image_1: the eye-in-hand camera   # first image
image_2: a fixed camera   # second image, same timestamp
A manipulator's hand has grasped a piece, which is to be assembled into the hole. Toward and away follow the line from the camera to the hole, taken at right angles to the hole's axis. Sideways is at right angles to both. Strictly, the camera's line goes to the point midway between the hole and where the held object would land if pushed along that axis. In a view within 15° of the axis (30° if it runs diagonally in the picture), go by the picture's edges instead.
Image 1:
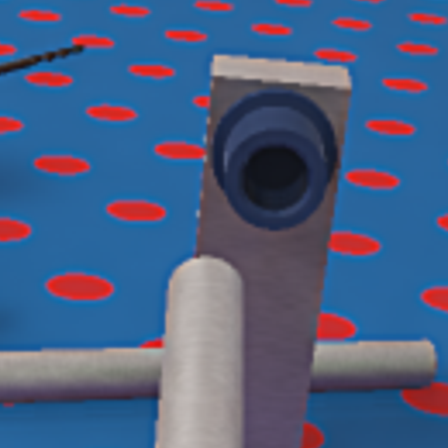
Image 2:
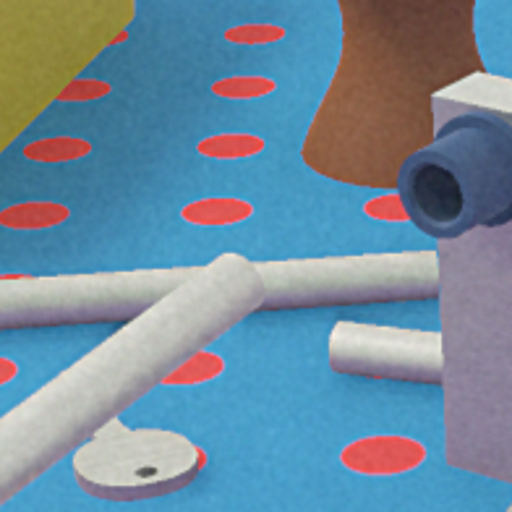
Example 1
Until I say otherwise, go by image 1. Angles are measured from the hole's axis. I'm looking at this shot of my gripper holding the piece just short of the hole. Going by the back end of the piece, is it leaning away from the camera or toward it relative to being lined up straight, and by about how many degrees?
Away from the camera, 7.7°
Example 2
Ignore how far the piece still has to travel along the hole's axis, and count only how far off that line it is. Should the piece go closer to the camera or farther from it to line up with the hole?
Closer
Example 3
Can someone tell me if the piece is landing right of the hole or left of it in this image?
It's landing left of it.
